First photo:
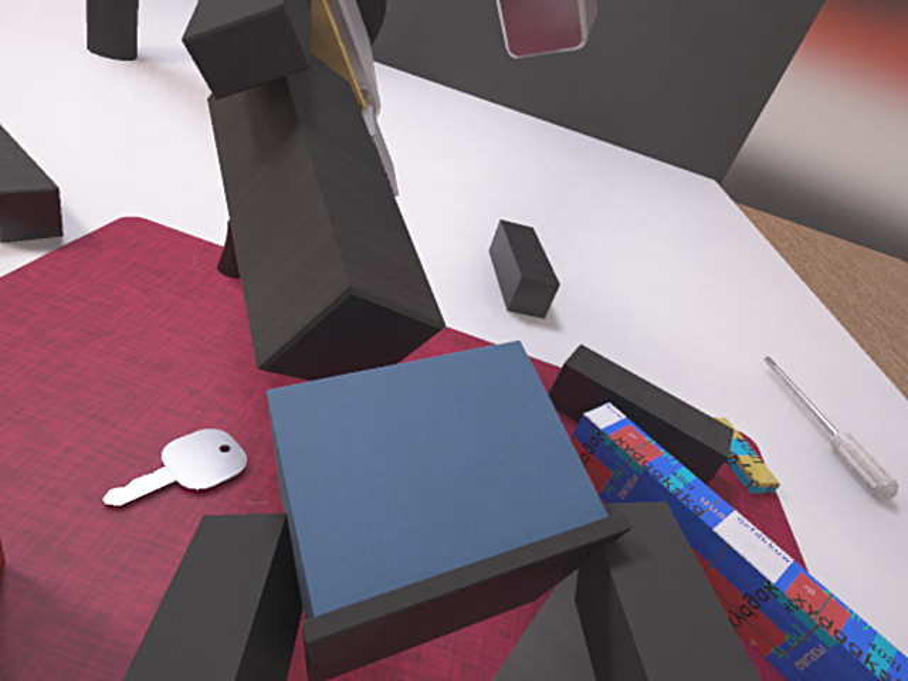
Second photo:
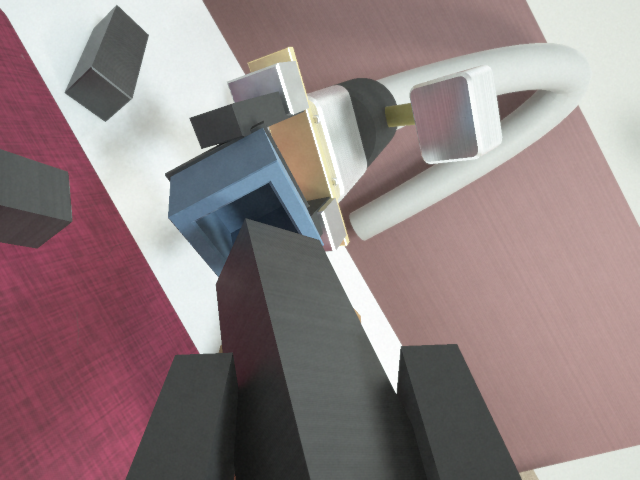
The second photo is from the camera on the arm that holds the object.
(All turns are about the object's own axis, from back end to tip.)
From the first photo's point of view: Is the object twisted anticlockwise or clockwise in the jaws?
anticlockwise
